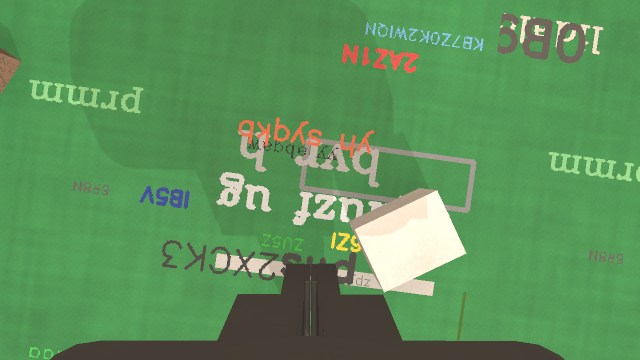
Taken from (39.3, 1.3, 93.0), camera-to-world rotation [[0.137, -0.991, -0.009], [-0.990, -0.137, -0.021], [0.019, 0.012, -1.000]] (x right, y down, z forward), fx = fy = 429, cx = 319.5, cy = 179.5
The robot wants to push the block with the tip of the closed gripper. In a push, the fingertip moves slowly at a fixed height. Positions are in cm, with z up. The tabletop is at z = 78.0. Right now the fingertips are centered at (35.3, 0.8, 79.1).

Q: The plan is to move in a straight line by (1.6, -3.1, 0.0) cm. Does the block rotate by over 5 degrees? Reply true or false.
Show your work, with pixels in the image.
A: The push goes from (310, 296) to (409, 260).
In the image, it goes mostly right.
The center of mass is at (403, 236).
The push's line passes below the center of mass.
Pushing right, below the center of mass, turns it counterclockwise.
Answer: true
